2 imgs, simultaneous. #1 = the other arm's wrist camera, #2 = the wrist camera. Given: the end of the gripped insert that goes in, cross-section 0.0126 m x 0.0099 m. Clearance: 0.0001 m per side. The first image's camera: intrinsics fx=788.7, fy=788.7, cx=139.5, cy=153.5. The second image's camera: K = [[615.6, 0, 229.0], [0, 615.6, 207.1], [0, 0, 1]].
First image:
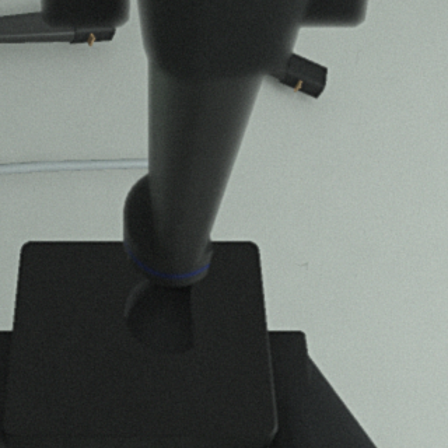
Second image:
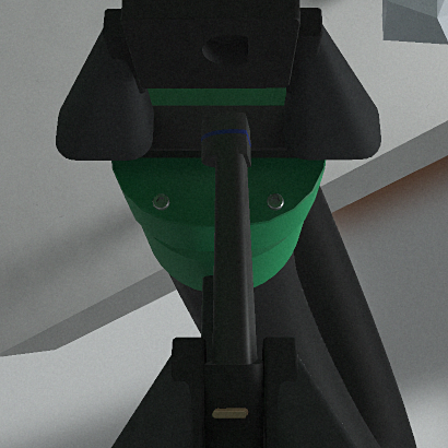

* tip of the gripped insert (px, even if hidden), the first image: (172, 241)
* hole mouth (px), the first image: (168, 312)
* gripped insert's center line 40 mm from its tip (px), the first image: (197, 53)
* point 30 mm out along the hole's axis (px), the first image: (176, 200)
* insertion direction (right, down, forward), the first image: [0.00, 0.59, 0.81]
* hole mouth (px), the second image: (231, 50)
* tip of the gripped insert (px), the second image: (231, 121)
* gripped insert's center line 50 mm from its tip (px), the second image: (235, 366)
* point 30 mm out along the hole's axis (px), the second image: (231, 178)
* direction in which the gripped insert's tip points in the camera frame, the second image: [-0.02, -0.98, 0.18]
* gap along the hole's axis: 17.9 mm
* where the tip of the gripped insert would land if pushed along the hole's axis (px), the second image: (231, 46)
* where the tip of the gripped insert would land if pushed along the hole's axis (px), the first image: (168, 302)
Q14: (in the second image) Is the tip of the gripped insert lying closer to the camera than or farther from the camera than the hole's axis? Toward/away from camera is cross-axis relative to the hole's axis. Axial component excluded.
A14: closer
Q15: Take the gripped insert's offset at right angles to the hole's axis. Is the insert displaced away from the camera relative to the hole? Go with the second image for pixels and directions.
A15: No
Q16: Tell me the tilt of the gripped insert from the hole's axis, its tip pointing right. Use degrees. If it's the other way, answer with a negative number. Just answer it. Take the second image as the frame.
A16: -1
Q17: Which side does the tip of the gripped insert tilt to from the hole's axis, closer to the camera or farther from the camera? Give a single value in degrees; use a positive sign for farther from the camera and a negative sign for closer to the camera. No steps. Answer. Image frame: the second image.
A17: -6
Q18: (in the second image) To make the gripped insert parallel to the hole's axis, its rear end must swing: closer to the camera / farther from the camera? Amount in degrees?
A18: closer, 6°
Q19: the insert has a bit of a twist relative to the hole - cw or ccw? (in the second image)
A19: ccw
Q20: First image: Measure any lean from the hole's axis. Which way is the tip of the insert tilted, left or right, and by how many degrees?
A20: Left, 2 degrees
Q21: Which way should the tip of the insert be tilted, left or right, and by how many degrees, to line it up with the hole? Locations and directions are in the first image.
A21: Right, 2 degrees
